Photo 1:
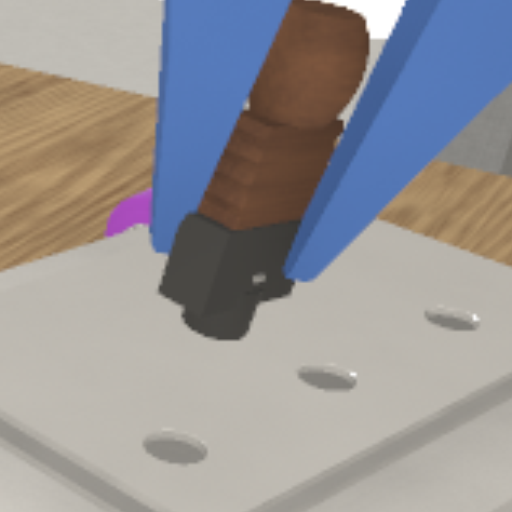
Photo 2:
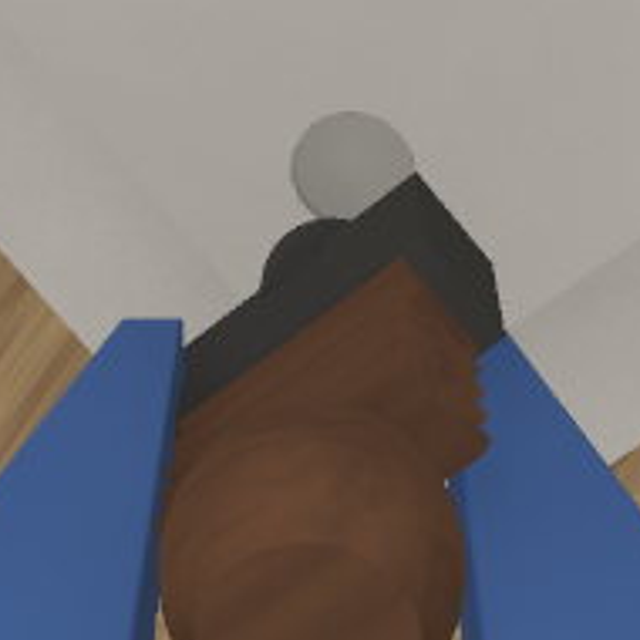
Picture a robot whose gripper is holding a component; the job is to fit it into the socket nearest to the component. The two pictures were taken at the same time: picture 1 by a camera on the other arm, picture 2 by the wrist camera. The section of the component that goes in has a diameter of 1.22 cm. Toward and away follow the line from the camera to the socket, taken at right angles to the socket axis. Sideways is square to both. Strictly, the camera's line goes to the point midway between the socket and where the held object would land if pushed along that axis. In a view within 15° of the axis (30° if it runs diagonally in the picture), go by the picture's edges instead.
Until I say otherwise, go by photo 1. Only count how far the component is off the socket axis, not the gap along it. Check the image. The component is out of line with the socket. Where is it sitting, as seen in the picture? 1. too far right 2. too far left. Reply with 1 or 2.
1
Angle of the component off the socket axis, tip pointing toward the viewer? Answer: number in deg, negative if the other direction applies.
+2
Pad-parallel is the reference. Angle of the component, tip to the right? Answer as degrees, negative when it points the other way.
+2
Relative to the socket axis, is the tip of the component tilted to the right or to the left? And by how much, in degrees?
Left, 7 deg
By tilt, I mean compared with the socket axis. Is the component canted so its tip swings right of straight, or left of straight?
Left
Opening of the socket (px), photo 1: (175, 446)
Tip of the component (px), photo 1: (213, 325)
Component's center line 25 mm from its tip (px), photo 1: (260, 193)
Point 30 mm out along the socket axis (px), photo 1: (205, 305)
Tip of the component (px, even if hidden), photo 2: (332, 282)
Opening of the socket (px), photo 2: (352, 173)
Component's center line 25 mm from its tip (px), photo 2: (323, 407)
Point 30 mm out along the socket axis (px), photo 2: (303, 280)
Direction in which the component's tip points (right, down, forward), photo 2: [0.02, -0.34, 0.94]
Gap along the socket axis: 26.6 mm
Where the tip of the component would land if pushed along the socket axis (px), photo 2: (371, 186)
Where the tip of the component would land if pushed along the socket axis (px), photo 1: (186, 450)
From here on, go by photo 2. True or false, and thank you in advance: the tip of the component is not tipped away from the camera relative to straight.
False
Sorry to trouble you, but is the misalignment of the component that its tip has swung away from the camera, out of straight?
Yes
